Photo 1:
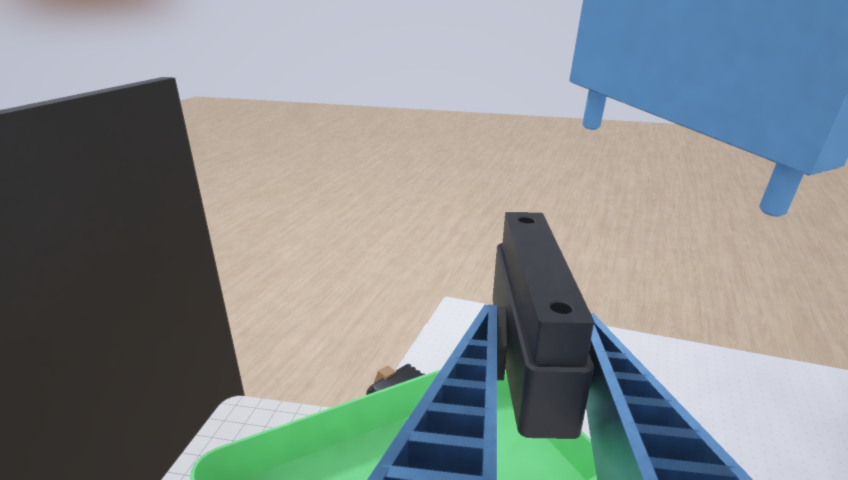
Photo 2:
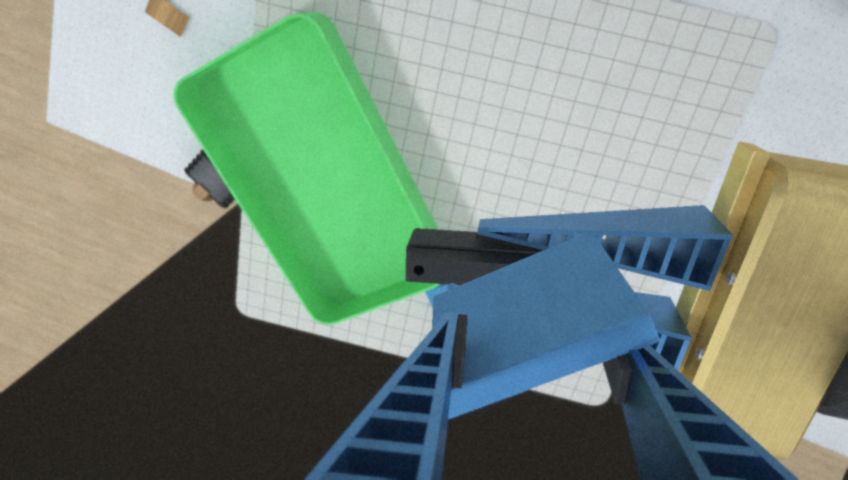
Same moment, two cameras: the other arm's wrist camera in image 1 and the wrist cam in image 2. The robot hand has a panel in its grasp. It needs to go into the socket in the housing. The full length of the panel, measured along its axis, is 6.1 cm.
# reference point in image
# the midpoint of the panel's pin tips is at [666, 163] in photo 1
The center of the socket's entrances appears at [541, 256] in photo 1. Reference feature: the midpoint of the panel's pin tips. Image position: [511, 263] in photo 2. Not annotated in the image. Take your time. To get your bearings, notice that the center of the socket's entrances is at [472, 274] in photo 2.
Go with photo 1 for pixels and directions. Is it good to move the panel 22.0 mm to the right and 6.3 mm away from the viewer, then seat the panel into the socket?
Not yet. That move goes the wrong way. Swing the panel's rear end 2.6° to the left and 4.5° away from the viewer, pivoting on its leading end. Twist it 27.2° clockwise, as seen from its rear end. Move the panel 22.0 mm to the left and 6.3 mm away from the viewer. Then guide it straight in.
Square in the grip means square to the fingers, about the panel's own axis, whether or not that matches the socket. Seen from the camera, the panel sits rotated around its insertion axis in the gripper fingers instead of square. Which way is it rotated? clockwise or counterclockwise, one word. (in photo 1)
counterclockwise
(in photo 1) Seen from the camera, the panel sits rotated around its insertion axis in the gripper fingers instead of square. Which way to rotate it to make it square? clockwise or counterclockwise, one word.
clockwise
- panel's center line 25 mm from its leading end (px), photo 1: [706, 27]
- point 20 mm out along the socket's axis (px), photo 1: [551, 177]
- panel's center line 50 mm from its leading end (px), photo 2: [534, 344]
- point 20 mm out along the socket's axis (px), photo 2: [470, 298]
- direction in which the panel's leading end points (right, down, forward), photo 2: [0.04, -0.37, 0.93]
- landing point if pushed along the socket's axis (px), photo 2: [509, 232]
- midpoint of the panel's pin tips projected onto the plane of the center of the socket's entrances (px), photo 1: [639, 286]
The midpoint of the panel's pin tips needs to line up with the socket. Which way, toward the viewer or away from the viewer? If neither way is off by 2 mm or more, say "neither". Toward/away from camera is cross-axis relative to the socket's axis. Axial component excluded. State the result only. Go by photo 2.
away
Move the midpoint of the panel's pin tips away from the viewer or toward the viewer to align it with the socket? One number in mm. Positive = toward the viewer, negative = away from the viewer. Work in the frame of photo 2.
-18.3
